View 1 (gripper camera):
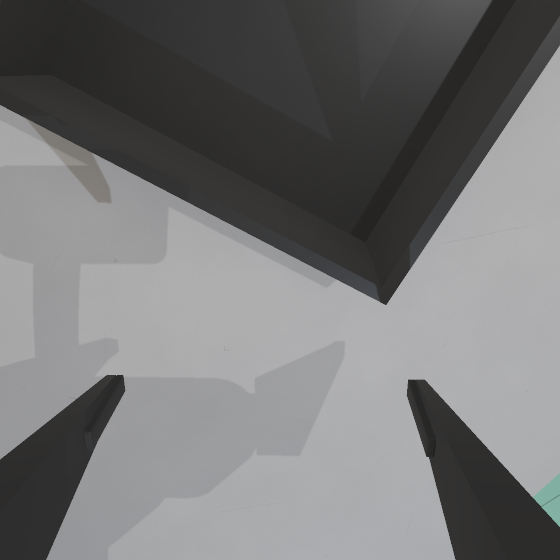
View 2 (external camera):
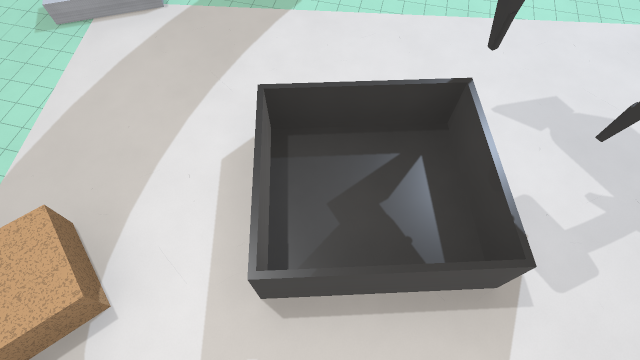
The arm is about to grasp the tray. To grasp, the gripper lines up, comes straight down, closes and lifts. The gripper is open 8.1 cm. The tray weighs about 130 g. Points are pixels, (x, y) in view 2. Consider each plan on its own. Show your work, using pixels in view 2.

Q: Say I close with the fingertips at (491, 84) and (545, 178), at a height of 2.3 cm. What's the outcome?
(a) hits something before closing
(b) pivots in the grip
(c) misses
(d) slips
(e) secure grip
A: Way in: clear.
Between the pads: nothing. They close 2.6 cm to the side of it.
Answer: c

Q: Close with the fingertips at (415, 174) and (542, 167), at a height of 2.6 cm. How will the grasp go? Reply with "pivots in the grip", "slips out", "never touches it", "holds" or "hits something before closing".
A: Way in: clear.
The fingers overlap it by 1.9 cm from their tips.
Width at the pads: 0.3 cm
Once gripped, the pads press on it head-on.
Weight: about 130 g
Center of mass: (370, 187), 6.9 cm horizontally from the middle of where it's gripped
The pads can hold that.
Answer: holds

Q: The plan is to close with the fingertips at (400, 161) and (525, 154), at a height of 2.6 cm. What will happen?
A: Way in: clear.
The fingers overlap it by 2.0 cm from their tips.
Width at the pads: 0.3 cm
Once gripped, the pads press on it head-on.
Weight: about 130 g
Center of mass: (370, 187), 6.9 cm horizontally from the middle of where it's gripped
The pads can hold that.
Answer: It's held firmly, and lifts cleanly.

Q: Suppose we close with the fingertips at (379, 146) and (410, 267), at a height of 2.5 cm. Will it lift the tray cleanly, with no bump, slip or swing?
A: Way in: a finger hits the tray at (417, 264).
Answer: No

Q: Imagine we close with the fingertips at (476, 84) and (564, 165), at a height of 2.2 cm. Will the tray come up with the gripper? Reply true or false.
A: Way in: clear.
Between the pads: nothing. They close 1.9 cm to the side of it.
Answer: false
